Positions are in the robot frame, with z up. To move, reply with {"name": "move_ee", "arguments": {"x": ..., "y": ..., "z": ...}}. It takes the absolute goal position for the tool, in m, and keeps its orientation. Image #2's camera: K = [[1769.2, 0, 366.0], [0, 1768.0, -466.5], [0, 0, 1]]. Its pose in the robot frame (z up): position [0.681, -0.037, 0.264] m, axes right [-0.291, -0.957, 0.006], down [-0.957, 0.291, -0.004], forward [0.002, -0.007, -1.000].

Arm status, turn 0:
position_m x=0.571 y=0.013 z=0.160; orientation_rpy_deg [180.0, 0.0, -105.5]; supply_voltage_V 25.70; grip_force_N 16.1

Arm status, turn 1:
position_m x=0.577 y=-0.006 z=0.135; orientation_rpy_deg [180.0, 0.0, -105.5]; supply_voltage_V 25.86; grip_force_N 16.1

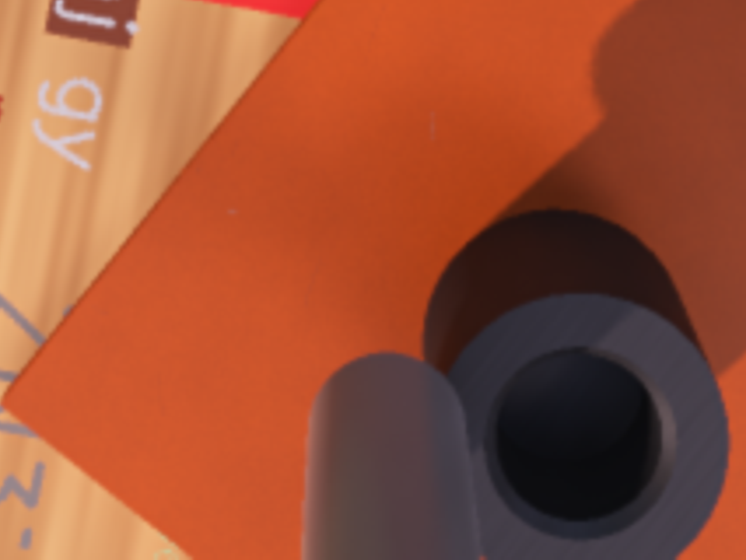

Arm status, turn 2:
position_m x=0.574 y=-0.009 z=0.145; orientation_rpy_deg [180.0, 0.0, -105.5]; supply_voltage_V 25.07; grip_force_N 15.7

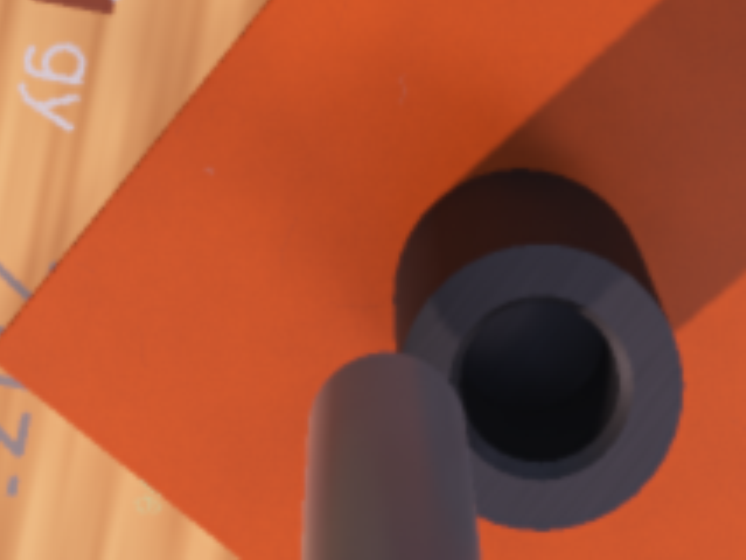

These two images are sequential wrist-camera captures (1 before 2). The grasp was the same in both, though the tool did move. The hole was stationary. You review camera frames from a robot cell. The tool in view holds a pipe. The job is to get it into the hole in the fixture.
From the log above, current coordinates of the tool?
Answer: x=0.574 y=-0.009 z=0.145

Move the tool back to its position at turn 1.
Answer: {"name": "move_ee", "arguments": {"x": 0.577, "y": -0.006, "z": 0.135}}
